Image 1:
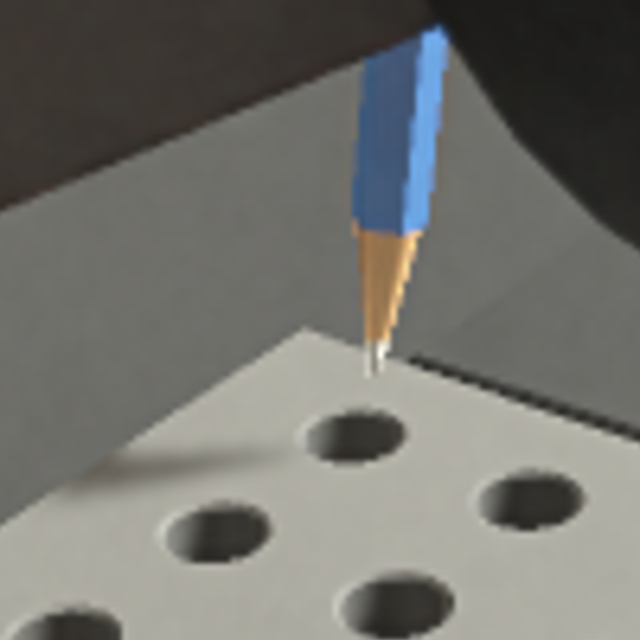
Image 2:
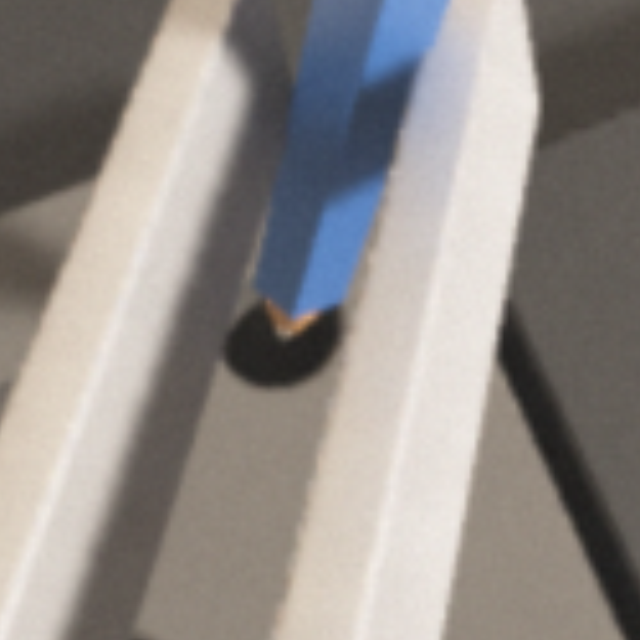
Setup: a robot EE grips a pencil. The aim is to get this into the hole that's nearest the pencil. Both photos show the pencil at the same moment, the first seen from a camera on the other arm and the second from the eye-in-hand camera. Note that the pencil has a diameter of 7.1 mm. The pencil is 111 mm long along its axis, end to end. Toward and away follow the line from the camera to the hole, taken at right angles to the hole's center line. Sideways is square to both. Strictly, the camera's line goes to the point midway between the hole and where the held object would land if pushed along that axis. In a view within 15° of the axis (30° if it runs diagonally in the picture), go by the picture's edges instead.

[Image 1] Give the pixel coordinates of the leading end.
(373, 376)
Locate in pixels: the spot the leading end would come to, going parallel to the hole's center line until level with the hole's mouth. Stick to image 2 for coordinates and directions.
(291, 359)
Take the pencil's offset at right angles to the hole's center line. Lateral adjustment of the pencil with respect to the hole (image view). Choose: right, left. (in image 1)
Left
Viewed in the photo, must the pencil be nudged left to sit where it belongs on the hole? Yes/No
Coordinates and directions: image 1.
Yes
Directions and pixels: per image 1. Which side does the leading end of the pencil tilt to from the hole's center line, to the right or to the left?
left
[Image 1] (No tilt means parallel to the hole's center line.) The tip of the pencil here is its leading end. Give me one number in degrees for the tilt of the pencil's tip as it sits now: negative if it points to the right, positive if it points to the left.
+7°
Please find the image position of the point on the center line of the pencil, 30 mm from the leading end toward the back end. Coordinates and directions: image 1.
(402, 74)
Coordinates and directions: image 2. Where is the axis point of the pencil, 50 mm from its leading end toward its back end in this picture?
(355, 82)
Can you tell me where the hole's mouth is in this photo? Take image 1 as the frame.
(351, 434)
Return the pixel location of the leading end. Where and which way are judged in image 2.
(285, 332)
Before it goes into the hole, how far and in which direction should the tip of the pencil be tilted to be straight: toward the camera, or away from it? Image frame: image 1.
3° away from the camera
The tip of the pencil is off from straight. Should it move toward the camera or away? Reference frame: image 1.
away
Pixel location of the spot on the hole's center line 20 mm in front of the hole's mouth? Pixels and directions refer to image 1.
(342, 249)
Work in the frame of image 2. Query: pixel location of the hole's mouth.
(277, 326)
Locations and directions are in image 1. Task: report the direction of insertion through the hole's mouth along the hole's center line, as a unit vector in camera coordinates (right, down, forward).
[0.06, 0.84, 0.54]
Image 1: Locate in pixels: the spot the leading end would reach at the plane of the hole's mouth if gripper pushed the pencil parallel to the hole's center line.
(376, 443)
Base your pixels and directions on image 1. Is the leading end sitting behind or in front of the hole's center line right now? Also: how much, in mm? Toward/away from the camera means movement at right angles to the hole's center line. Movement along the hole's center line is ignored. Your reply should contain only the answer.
in front, 2 mm
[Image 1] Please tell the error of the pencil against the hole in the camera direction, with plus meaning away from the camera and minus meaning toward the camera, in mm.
-2 mm
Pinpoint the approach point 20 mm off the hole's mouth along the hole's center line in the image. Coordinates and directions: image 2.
(258, 245)
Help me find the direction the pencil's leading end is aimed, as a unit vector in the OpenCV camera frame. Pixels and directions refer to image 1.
[-0.07, 0.86, 0.50]
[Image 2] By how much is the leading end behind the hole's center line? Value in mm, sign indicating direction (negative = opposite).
-3
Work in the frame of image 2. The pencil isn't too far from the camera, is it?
No, it isn't.
